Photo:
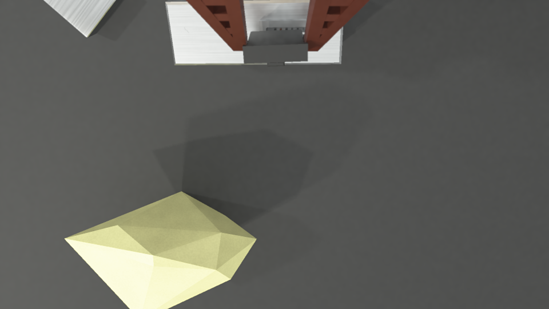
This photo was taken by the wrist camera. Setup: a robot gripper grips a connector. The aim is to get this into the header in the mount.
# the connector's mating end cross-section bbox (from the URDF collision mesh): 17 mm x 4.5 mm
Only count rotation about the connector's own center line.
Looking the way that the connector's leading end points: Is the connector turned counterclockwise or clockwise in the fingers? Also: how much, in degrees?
3° counterclockwise

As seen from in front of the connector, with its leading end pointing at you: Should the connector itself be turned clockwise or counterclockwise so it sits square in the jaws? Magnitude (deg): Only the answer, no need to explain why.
3° counterclockwise

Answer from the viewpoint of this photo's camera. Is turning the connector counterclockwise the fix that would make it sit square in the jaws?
no
